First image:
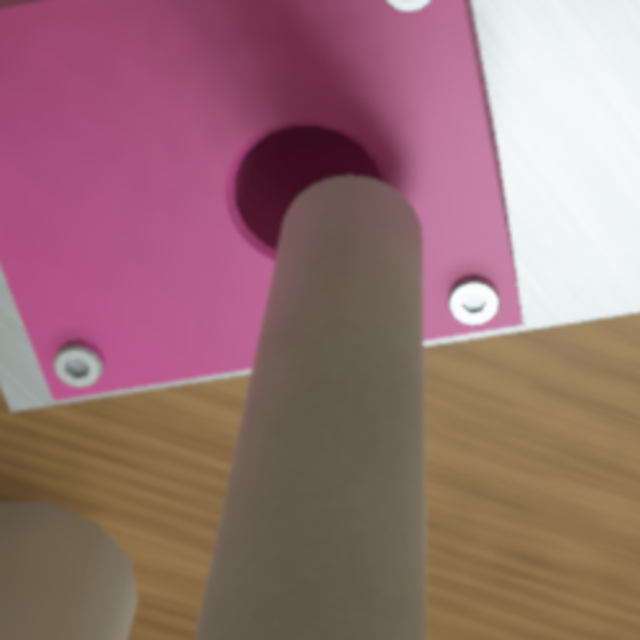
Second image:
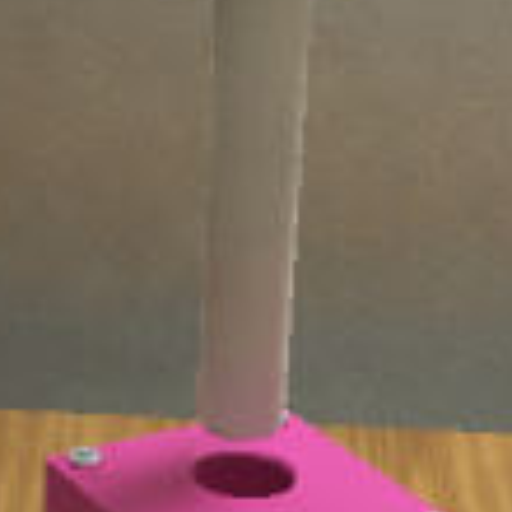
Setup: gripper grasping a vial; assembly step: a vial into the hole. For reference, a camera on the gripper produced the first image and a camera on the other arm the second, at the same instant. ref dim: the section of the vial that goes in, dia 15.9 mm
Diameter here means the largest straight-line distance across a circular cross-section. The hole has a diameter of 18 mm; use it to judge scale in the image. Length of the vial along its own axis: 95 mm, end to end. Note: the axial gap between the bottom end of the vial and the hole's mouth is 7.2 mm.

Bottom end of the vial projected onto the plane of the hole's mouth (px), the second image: (238, 460)
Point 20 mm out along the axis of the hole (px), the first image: (291, 287)
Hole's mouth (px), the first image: (308, 197)
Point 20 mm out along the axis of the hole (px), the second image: (250, 371)
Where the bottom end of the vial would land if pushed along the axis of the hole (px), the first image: (356, 204)
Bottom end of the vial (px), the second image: (240, 424)
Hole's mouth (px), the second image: (244, 473)
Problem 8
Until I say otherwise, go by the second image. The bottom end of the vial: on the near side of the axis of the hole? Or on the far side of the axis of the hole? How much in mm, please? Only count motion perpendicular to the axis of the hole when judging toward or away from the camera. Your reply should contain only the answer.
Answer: 6 mm to the far side
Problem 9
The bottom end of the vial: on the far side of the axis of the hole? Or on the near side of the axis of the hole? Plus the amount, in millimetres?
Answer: 6 mm to the far side
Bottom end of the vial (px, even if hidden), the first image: (352, 234)
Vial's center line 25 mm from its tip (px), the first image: (339, 366)
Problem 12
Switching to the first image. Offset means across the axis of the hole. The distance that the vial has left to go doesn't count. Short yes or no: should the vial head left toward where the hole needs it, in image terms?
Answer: Yes
